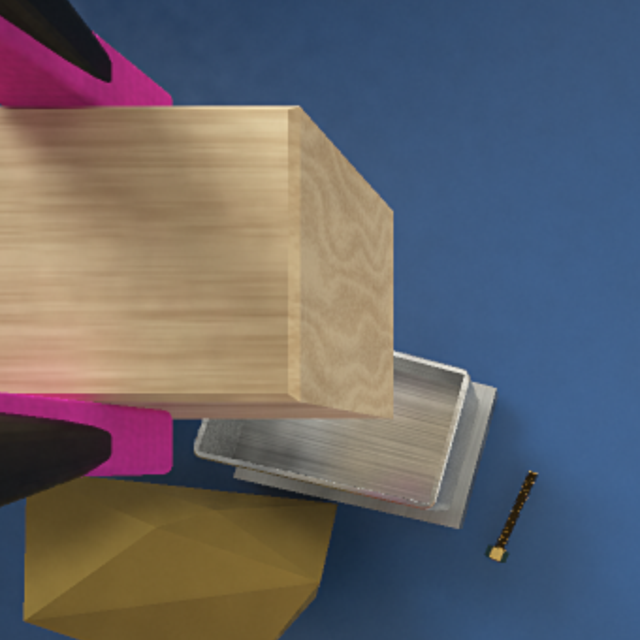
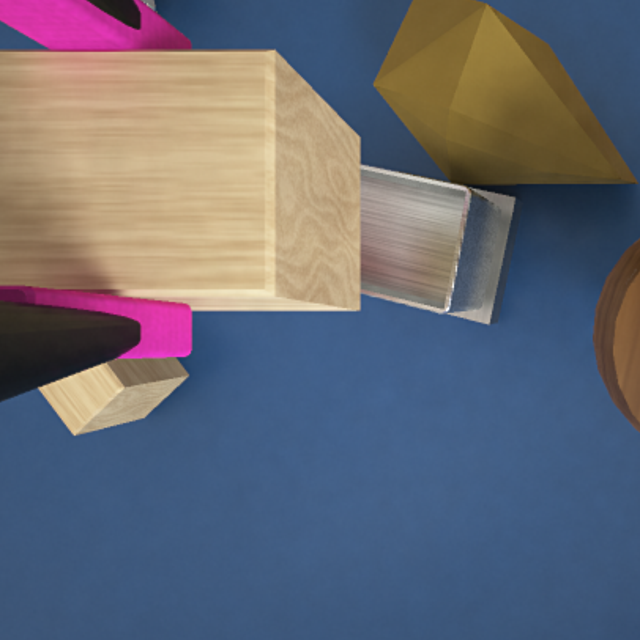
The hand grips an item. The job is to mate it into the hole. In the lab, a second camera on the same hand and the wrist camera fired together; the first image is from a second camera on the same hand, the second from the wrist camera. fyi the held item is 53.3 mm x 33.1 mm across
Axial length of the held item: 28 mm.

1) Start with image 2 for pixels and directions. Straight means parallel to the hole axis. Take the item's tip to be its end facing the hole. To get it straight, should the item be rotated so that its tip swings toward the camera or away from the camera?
Toward the camera
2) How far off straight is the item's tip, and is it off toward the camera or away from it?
7.7°, away from the camera
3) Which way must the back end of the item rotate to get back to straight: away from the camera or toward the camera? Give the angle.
Away from the camera, 7.7°
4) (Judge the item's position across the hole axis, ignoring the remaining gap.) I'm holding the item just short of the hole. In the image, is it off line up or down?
down
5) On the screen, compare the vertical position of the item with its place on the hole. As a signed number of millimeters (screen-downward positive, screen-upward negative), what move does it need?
-5.0 mm
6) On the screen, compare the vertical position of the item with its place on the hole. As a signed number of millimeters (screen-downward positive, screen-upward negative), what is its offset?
+5.0 mm
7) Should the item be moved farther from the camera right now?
Yes
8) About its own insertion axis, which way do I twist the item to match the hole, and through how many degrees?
Clockwise, through 13.6 degrees.
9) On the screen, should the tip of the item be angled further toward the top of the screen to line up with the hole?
Yes
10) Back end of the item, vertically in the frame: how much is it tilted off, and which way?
8.1°, up
